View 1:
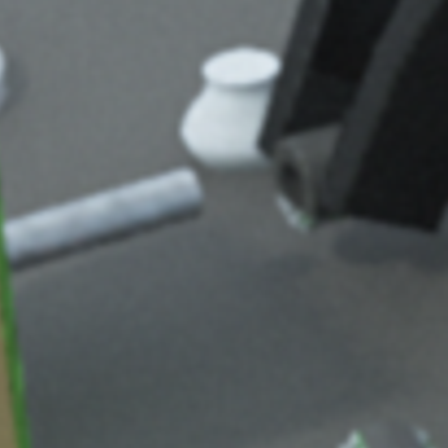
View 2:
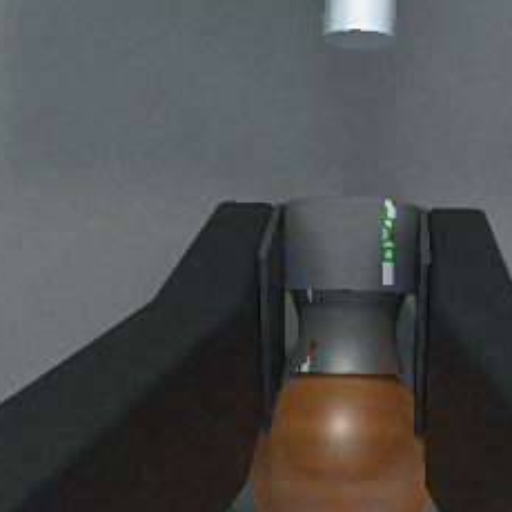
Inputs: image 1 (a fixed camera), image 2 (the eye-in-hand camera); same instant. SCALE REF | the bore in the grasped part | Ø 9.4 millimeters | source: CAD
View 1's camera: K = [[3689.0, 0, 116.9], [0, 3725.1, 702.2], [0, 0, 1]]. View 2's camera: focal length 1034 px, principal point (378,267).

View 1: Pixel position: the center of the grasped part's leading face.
(292,186)
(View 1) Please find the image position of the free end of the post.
(191,193)
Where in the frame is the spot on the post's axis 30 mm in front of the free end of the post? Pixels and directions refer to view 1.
(341,148)
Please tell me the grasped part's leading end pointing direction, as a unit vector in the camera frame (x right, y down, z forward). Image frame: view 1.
[-0.90, 0.31, -0.31]
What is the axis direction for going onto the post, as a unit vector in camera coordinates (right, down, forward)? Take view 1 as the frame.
[-0.90, 0.31, -0.31]
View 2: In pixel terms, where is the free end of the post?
(359,39)
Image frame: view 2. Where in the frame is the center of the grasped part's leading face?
(351,204)
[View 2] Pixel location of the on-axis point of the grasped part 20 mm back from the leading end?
(346,366)
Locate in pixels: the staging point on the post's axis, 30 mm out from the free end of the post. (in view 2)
(351,288)
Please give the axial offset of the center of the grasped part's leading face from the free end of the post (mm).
19.5
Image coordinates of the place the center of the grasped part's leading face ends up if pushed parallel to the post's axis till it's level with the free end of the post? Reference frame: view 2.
(356,48)
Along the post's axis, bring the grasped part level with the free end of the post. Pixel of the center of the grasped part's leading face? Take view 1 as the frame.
(194,215)
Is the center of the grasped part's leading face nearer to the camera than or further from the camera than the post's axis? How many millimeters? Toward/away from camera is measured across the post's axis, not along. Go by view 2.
4.1 mm further
